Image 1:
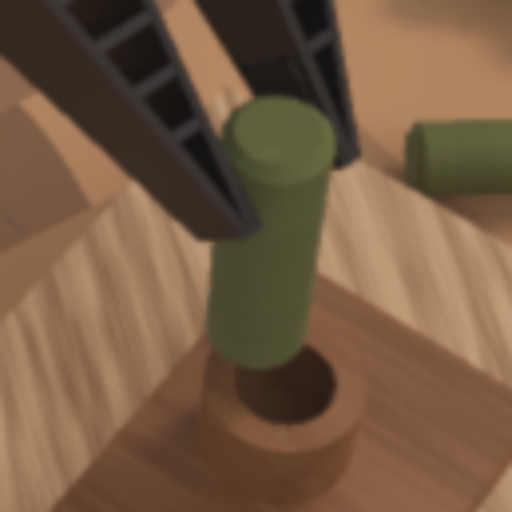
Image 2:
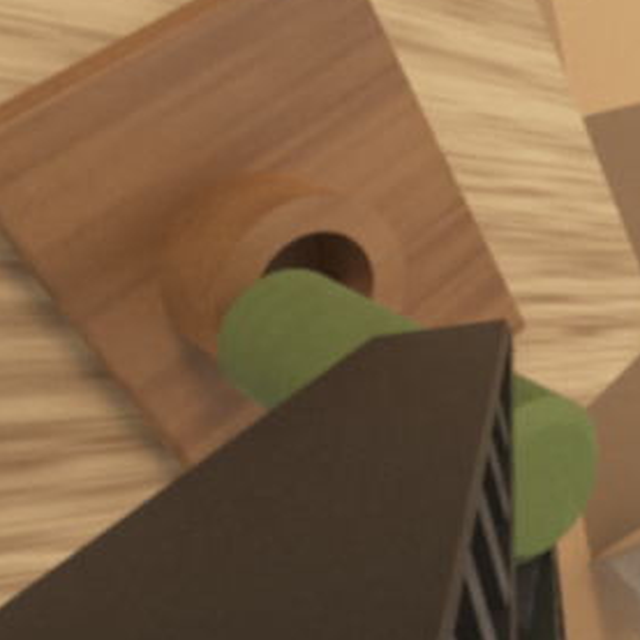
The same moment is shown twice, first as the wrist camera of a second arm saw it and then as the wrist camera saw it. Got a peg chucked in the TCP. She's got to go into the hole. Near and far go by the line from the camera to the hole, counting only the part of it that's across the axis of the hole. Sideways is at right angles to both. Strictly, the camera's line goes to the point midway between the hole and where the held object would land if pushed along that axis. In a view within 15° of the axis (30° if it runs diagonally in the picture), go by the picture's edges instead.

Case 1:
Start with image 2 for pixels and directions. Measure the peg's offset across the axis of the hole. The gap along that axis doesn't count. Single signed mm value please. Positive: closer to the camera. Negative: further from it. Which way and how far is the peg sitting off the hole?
5.4
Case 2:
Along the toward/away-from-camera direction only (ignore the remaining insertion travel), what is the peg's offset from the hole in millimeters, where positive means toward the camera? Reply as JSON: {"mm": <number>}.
{"mm": 5.4}
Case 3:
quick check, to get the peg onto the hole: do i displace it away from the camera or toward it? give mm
away from the camera, 5.4 mm
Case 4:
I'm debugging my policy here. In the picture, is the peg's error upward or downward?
Downward
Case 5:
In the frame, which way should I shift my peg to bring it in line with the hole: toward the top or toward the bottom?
top
